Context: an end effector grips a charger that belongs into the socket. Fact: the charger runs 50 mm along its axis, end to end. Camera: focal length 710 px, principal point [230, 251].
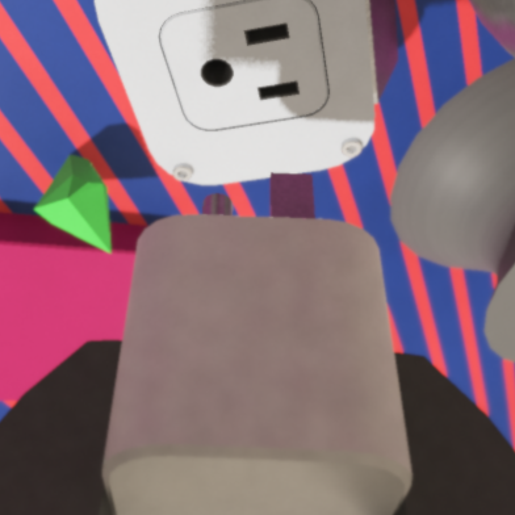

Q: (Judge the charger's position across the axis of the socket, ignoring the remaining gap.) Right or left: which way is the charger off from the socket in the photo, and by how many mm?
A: Right, 2 mm

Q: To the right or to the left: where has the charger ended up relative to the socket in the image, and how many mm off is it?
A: To the right, 2 mm

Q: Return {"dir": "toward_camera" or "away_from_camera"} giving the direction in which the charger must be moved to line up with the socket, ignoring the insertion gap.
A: {"dir": "toward_camera"}

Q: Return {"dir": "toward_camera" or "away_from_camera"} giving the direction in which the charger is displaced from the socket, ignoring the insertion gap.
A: {"dir": "away_from_camera"}

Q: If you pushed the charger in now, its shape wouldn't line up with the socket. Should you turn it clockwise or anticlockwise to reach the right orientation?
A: Turn it anticlockwise.

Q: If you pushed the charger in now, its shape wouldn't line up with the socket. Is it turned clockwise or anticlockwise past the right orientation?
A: It's turned clockwise past it.

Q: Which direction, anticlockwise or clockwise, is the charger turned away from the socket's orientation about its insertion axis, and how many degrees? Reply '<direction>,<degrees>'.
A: clockwise,14.1
